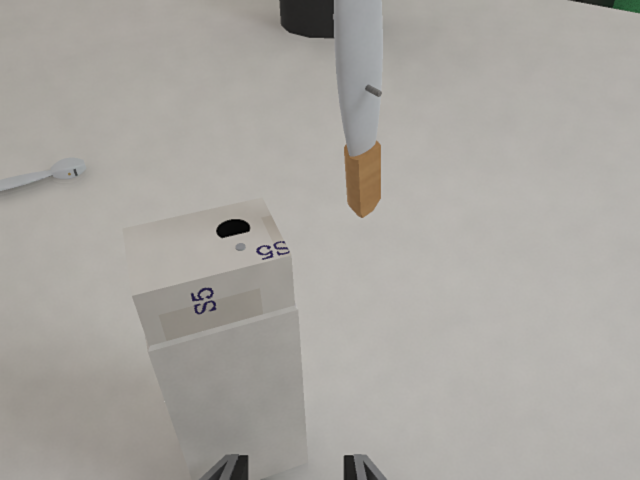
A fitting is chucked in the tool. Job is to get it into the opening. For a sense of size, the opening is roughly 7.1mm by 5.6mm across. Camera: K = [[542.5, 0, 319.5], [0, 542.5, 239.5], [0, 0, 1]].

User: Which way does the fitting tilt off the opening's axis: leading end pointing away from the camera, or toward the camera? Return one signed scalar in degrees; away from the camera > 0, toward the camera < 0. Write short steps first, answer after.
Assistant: If it were straight, the fitting would be seen about 53° from end-on
It's seen about 46° from end-on
Its top leans 53 - 46 = 7° toward the camera, so its leading end points away from the camera
Answer: 7
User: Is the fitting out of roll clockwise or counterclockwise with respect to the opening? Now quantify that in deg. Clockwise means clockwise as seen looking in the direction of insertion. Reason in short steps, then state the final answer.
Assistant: Across its leading end, its midline runs from [358, 216] to [370, 207]
Matched to the opening, that would run from [356, 214] to [372, 209]
So it's rolled about 19° counterclockwise
Answer: counterclockwise, 19 degrees
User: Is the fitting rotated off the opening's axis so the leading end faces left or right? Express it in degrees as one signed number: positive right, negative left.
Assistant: 4
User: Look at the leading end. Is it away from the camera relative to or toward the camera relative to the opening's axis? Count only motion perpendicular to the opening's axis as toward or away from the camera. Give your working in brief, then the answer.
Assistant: Leading end at [364, 212], opening at [233, 229]
Gap along the axis ≈ 4.4 mm
Pushed straight in, it lands at [363, 229]
Its miss has a component of 7.6 px toward the camera
Scale that way ≈ 3.03 px/mm
Offset = 7.6 / 3.03 = 2.5 mm
Answer: toward
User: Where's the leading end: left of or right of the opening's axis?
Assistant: right
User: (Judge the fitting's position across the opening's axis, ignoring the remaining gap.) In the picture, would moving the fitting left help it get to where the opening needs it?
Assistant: Yes
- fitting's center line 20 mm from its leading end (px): [361, 128]
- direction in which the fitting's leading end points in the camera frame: [0.08, 0.68, 0.73]
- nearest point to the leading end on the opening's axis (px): [230, 212]
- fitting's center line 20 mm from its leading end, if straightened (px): [368, 120]
